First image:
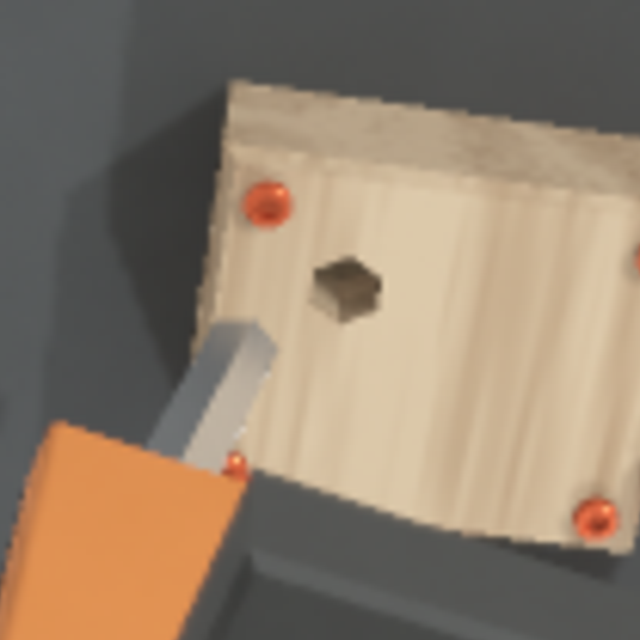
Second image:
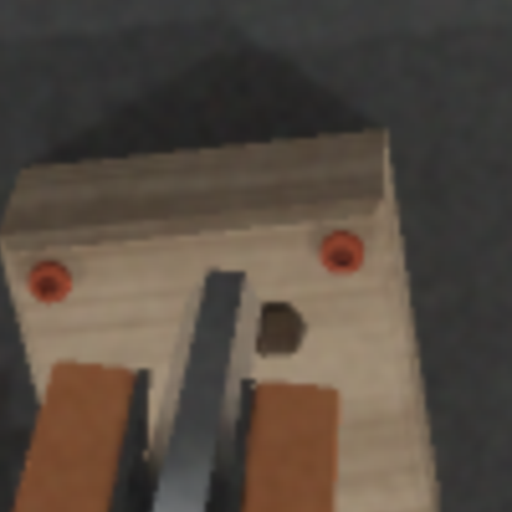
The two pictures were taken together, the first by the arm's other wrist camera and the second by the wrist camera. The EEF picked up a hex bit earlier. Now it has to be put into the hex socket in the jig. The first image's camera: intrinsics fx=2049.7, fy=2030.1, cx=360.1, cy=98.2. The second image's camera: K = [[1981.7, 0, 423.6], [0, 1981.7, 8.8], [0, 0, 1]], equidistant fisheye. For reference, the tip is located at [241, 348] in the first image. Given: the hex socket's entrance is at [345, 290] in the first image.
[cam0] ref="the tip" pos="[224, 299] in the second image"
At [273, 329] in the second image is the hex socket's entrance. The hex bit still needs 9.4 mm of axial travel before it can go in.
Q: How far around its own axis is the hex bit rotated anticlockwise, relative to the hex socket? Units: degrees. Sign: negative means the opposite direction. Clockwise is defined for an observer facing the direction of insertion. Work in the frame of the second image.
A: -13
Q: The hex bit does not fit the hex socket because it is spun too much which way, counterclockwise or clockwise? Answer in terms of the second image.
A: clockwise
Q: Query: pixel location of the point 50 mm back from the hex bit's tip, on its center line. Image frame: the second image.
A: [185, 501]
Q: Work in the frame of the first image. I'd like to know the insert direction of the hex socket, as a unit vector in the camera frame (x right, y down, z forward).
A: [-0.01, -0.40, 0.92]
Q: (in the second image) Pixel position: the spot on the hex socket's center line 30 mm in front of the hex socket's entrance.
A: [257, 485]
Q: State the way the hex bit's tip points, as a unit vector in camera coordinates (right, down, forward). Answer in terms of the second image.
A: [-0.03, -0.21, 0.98]
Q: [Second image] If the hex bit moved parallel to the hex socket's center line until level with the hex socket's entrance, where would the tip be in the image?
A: [231, 255]
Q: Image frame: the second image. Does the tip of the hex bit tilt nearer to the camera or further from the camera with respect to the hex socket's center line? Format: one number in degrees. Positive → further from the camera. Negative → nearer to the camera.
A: 11
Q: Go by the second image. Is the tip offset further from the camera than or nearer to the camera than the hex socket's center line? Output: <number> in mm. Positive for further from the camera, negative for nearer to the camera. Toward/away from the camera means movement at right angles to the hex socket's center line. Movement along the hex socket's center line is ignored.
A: -9
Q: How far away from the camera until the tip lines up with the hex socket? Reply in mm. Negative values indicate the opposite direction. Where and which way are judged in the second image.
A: 9
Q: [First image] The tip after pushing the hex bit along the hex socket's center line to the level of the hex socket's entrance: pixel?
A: [245, 304]
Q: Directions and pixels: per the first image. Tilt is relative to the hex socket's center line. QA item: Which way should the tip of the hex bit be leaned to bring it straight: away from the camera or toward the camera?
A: The tip should be leaned 4° toward the camera.
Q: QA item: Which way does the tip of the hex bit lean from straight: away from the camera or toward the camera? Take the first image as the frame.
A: The tip leans 4° away from the camera.
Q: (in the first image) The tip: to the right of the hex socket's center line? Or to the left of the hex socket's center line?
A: Left
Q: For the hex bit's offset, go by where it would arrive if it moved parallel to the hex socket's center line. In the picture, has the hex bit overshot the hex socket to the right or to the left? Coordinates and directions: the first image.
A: It has overshot to the left.
